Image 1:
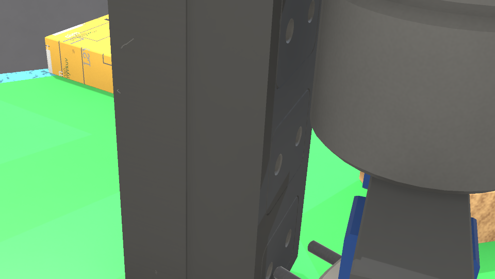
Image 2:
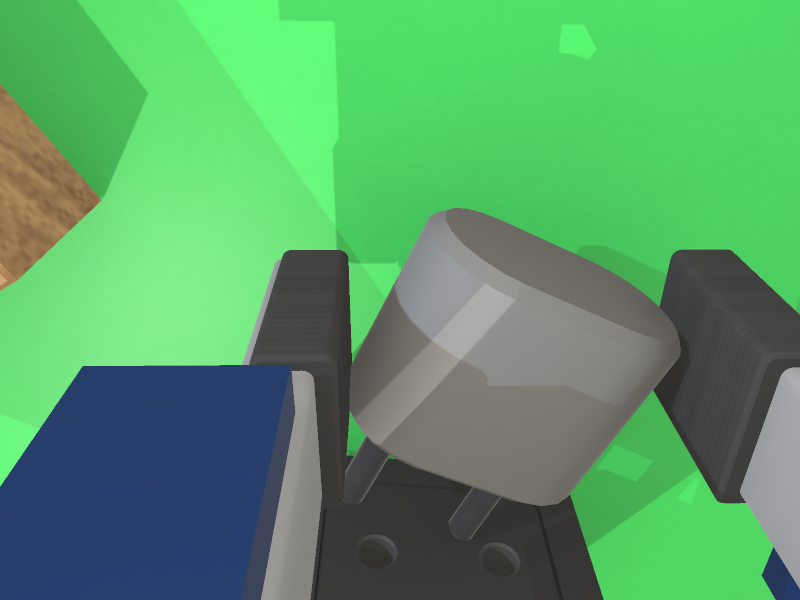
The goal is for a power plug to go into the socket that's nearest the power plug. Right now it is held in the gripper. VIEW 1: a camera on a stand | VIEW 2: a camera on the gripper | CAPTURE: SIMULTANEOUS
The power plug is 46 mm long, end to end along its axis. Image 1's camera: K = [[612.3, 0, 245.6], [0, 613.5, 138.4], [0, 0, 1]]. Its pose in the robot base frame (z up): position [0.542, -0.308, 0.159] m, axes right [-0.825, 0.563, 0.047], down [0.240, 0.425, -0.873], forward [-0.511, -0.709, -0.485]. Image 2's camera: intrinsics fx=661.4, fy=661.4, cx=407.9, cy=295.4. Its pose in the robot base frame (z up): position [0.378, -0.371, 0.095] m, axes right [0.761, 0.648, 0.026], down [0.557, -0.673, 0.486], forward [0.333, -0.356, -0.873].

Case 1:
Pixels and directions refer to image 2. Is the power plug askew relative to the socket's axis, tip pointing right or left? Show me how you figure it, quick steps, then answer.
Tip at (405, 513)
30 mm back along its center line: (500, 367)
If it were straight, that would be at (431, 353)
The difference has a component of 70.5 px right
At about 7.47 px/mm, that's 70.5 / 7.47 = 9.4 mm
Its tail end leans asin(9.4 / 30) = 18° that way, so its tip points left
So: Left

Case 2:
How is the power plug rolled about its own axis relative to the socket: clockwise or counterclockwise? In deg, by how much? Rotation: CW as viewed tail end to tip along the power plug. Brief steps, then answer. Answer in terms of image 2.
Across its tip, its midline runs from (335, 490) to (470, 534)
Matched to the socket, that would run from (335, 490) to (470, 534)
So it's rolled about 0°
So: 0°

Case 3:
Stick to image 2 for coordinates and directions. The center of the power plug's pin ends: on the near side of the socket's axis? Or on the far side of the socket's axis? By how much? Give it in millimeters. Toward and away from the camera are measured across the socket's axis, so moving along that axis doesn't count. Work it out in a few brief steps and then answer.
Image 2: tip at (405, 513), socket at (438, 555)
Image 1: tip at (294, 257), socket at (279, 254)
Let g be the gap along the axis, d the offset away from image 2's camera, and s the offset to the right in image 2
s ≈ -6.2 mm
In image 2 it looks 4.7 mm out along the axis: 0.65 g + 0.76 d + 0.03 s = 4.7
In image 1 it looks 5.2 mm out along the axis: 0.98 g + 0.11 d - 0.19 s = 5.2
Solving: g = 3.7 mm, d = 3.2 mm
So: Far side, 3.2 mm

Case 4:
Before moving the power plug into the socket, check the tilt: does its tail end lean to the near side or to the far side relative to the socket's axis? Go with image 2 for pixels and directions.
Far side

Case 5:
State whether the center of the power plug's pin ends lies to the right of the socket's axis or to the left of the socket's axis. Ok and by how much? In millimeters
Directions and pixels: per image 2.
Left, 6.2 mm

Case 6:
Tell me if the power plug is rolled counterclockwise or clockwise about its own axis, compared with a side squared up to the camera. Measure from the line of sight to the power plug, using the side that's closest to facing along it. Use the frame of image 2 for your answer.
Counterclockwise
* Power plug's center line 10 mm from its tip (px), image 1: (317, 271)
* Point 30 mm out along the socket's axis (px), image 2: (471, 399)
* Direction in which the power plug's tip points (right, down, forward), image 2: [-0.44, 0.80, 0.42]
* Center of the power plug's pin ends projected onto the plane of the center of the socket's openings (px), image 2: (402, 530)
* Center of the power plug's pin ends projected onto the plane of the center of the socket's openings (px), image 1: (283, 254)
